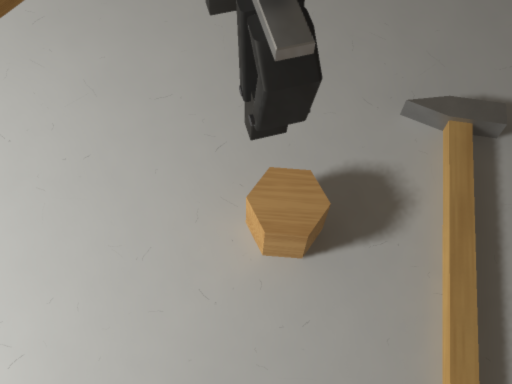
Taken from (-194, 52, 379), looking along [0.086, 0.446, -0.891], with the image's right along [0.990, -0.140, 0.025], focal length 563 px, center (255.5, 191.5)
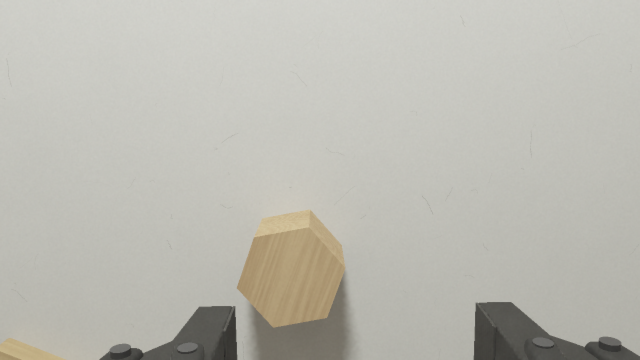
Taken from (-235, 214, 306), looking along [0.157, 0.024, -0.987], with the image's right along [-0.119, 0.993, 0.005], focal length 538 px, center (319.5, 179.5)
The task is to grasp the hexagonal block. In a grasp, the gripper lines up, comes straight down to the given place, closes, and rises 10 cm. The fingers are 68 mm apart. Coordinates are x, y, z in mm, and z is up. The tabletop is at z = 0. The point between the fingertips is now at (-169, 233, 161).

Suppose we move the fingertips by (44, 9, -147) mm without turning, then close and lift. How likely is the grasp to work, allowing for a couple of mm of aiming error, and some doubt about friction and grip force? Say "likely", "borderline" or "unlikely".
unlikely
